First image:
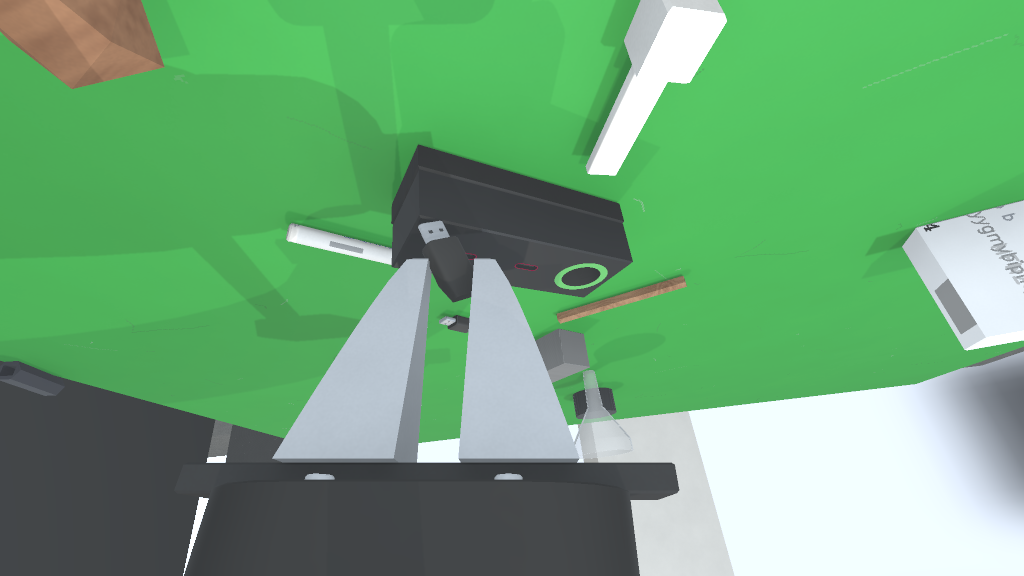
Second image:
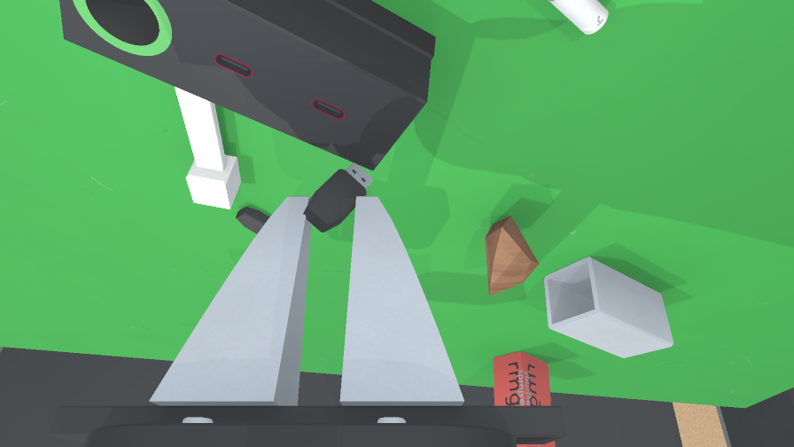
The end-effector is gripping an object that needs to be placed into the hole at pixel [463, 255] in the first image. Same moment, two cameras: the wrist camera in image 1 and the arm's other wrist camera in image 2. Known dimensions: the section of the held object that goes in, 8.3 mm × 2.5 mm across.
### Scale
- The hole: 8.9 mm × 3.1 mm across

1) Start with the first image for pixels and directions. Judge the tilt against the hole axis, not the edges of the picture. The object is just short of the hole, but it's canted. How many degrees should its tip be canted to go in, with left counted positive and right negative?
-22°
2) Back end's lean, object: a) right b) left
a
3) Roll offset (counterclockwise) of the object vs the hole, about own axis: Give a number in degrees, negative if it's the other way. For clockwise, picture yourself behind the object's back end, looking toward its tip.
-2
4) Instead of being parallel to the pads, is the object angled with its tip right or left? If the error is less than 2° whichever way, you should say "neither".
left
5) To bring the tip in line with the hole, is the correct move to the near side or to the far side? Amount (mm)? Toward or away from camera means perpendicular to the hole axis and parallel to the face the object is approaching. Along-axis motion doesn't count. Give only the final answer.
far side, 21 mm
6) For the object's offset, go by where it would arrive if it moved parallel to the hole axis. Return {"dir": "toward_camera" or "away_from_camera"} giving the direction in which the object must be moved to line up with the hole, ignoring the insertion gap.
{"dir": "away_from_camera"}
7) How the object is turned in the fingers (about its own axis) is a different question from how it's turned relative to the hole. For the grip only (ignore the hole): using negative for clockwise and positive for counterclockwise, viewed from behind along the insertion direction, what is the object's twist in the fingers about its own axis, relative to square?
-34°
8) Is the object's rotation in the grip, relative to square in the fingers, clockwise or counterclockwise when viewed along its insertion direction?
Clockwise
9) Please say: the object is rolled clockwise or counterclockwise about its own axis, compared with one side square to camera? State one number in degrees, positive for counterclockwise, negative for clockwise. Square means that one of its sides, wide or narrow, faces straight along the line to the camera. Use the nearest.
-34
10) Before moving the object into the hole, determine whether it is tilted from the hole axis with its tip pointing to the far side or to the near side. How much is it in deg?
near side, 11°
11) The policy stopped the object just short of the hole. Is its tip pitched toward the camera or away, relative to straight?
Its tip is pitched toward the camera.
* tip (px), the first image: [429, 223]
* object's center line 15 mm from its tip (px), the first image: [450, 266]
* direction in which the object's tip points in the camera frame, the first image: [-0.45, -0.87, 0.21]
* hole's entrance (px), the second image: [328, 109]
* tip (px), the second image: [362, 172]
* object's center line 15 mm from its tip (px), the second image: [336, 199]
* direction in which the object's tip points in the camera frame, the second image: [0.45, -0.59, 0.67]
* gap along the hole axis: 2 mm
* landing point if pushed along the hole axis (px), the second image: [363, 168]
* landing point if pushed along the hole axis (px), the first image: [429, 219]
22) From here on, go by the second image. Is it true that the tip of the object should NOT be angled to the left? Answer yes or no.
no
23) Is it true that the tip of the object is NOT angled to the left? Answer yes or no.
yes
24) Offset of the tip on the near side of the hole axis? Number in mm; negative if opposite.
-20
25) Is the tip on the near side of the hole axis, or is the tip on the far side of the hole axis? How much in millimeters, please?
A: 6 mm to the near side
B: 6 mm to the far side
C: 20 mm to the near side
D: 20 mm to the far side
D
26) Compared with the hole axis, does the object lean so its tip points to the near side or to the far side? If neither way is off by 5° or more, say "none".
far side
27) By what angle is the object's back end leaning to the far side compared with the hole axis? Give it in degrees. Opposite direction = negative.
-8
